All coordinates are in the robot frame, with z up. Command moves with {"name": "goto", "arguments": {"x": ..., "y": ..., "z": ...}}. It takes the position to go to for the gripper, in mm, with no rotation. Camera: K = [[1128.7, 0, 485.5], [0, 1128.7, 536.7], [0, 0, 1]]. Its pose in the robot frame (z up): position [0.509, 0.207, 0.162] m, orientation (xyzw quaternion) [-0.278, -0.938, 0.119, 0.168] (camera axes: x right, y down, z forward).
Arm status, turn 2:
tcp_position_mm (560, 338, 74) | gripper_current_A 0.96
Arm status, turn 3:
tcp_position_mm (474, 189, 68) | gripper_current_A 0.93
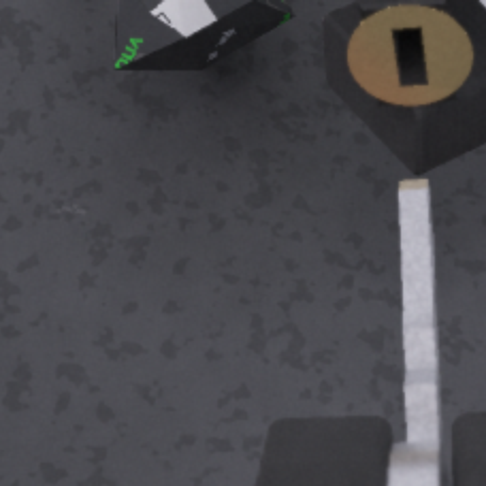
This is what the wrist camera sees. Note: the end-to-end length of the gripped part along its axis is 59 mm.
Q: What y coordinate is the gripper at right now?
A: 189 mm
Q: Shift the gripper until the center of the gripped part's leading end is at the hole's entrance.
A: {"name": "goto", "arguments": {"x": 464, "y": 174, "z": 66}}
